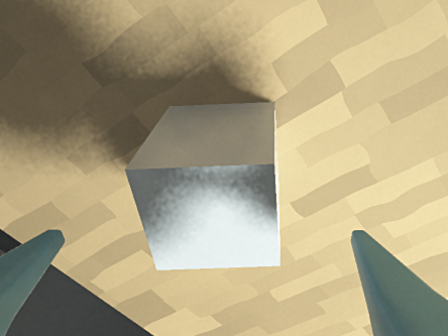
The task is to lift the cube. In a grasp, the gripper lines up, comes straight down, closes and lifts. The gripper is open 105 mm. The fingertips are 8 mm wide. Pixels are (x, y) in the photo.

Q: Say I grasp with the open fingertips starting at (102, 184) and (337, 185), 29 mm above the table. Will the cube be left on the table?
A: No
